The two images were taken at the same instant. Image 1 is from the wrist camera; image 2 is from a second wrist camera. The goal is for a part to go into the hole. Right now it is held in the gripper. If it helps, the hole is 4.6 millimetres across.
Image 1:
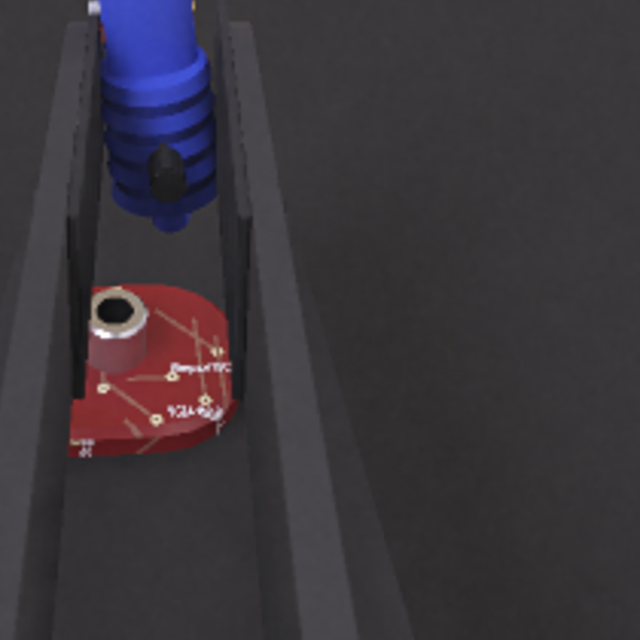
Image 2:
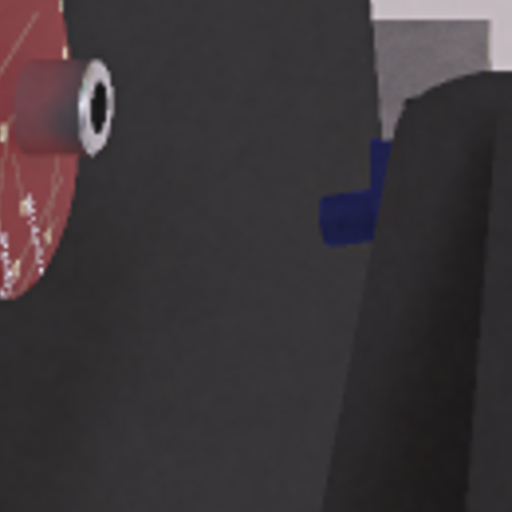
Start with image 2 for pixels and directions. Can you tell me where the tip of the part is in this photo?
[323, 222]
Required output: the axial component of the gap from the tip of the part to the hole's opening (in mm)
19.6
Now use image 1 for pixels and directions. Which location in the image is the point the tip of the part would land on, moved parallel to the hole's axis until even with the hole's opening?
[167, 359]
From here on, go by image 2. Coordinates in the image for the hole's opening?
[99, 107]
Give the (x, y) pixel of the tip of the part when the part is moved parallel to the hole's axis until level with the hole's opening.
[81, 221]
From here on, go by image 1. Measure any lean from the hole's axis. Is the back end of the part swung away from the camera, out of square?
Yes
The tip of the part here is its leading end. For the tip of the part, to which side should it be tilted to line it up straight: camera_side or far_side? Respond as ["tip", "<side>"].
["tip", "far_side"]
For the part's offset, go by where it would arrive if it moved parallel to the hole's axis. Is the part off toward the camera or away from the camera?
toward the camera
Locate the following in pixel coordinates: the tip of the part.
[171, 222]
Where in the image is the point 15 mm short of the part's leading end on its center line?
[156, 99]
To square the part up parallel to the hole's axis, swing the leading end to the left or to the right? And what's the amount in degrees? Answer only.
7° left
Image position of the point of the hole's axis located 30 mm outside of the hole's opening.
[116, 100]
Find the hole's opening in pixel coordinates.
[114, 310]
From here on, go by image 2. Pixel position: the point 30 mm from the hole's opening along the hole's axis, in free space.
[456, 108]
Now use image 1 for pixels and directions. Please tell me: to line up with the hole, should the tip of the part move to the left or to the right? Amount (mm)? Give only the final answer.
6.3 mm left
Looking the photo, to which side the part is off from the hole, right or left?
Right
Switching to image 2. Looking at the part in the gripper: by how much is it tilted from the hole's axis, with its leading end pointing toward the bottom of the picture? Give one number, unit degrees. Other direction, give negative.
9
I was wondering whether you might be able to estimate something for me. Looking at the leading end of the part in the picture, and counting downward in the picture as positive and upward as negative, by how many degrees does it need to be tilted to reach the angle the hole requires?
-9°
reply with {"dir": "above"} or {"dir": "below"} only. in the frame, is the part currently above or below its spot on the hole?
{"dir": "below"}
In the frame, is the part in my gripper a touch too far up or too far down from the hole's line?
down
